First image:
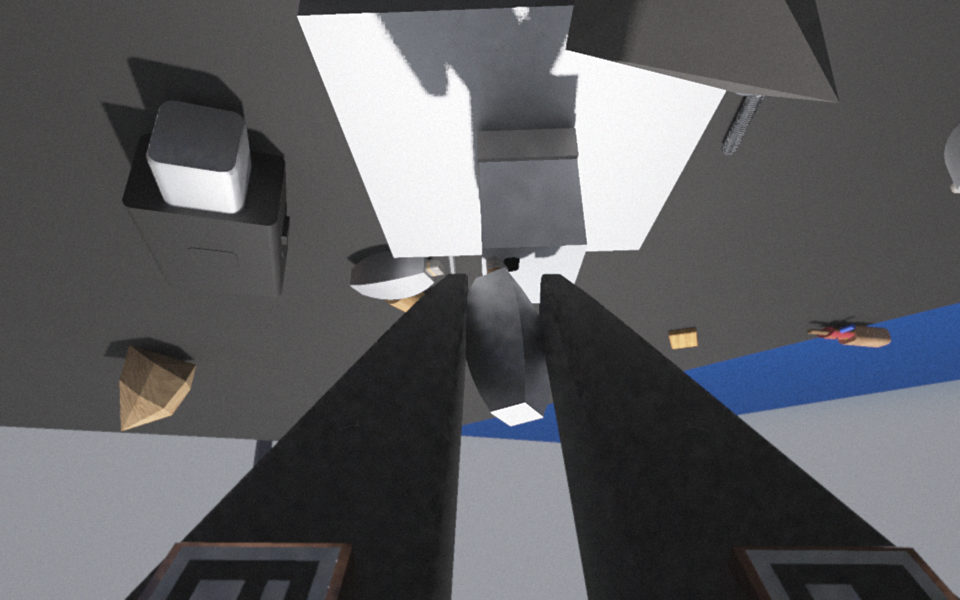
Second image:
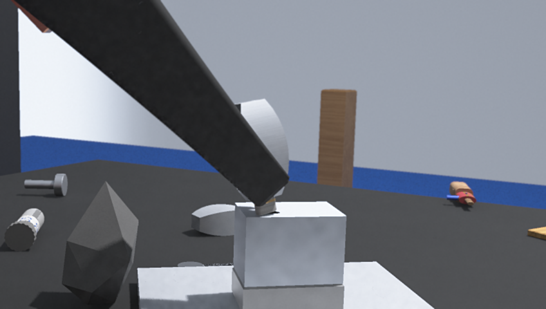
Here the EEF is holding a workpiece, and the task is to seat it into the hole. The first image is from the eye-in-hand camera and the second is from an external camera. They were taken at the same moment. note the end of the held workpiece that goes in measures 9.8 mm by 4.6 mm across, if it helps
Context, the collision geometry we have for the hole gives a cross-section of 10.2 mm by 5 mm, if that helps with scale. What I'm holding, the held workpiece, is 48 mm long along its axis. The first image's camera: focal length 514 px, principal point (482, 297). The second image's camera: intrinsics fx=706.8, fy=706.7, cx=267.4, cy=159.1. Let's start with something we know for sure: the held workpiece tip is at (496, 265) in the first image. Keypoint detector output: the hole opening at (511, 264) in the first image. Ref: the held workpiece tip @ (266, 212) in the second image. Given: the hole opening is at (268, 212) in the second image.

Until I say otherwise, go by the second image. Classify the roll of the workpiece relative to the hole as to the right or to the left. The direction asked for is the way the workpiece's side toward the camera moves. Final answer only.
right
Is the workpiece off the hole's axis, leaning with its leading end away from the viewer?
no
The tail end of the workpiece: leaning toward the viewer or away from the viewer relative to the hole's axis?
away
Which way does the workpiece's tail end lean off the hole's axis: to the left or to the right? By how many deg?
left, 12°
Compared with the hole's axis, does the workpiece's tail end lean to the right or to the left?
left
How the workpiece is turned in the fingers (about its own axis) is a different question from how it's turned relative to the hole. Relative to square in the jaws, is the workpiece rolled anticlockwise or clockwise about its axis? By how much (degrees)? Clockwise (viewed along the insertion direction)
anticlockwise, 27°
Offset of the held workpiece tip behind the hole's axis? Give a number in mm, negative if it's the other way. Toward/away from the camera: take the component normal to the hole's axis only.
-4.8
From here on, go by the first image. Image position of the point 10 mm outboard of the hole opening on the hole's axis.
(512, 294)
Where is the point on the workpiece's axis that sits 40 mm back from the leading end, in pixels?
(513, 386)
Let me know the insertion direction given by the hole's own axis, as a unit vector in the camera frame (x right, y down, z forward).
[-0.02, -0.92, 0.38]
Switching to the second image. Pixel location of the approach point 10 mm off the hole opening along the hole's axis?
(269, 189)
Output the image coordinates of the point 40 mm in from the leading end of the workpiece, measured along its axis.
(250, 120)
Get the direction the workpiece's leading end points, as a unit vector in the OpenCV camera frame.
[0.17, 0.98, 0.10]
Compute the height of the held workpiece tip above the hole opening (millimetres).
1.0 mm
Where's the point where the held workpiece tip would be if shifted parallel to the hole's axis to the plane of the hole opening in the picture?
(266, 214)
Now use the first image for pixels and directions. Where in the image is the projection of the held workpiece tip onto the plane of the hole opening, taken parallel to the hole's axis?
(496, 262)
